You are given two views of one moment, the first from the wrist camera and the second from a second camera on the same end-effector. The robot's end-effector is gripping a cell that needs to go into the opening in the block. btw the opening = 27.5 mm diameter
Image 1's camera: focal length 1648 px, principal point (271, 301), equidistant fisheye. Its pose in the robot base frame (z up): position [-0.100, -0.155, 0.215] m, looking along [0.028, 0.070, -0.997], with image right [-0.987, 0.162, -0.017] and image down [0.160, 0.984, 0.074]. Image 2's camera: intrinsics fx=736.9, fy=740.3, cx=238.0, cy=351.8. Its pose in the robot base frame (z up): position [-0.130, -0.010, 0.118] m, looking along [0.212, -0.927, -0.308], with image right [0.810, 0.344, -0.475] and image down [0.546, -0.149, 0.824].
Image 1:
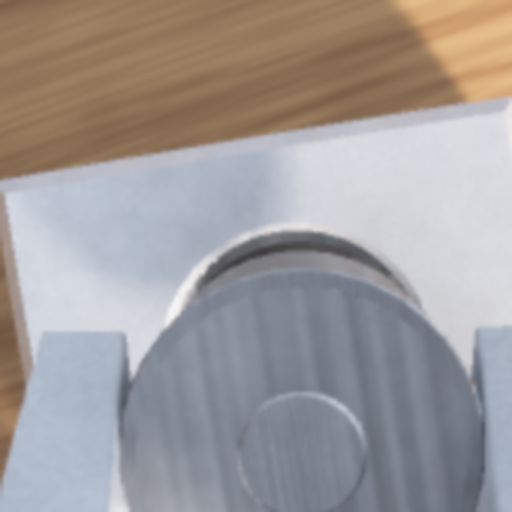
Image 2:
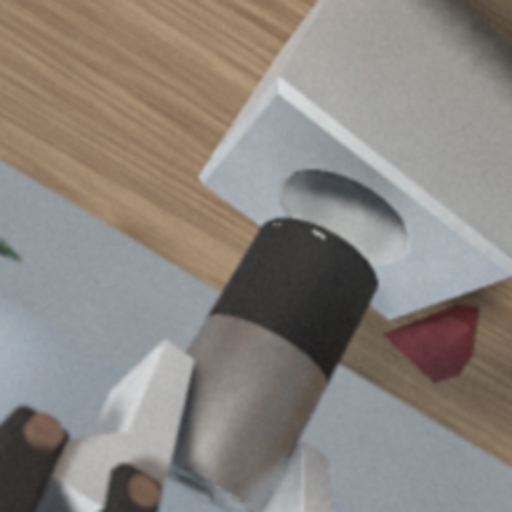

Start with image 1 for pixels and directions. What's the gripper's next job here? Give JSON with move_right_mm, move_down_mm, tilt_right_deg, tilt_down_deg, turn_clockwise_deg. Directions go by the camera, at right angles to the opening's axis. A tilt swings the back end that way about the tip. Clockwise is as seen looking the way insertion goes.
{"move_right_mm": -0.4, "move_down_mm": 0.0, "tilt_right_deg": 0, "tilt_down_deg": 0, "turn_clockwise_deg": 0}
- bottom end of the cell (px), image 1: (301, 370)
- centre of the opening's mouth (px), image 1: (297, 359)
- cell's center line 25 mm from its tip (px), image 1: (301, 404)
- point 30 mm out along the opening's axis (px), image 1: (296, 396)
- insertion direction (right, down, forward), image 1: [0.02, -0.07, 1.00]
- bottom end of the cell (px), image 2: (318, 260)
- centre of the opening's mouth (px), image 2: (342, 220)
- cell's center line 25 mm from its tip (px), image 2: (258, 366)
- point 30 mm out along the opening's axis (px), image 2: (273, 343)
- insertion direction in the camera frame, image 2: [0.47, -0.82, 0.31]
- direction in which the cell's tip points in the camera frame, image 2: [0.47, -0.82, 0.31]
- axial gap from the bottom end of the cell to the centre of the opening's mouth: 10 mm
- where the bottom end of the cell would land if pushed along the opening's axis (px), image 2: (340, 219)
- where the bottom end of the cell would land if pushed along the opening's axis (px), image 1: (301, 359)
